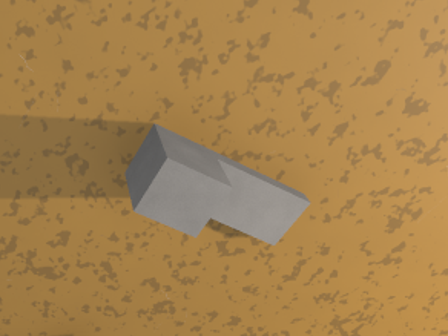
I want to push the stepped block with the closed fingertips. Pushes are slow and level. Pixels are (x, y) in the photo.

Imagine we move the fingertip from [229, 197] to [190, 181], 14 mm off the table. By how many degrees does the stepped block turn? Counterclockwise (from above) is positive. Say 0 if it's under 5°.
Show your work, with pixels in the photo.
In the photo, it goes mostly left.
The center of mass is at [197, 186]. Projected to the push's height, it's at [195, 182].
The push's line passes through the center of mass.
Pushing left, through the center of mass, slides it with almost no turn.
Answer: 0
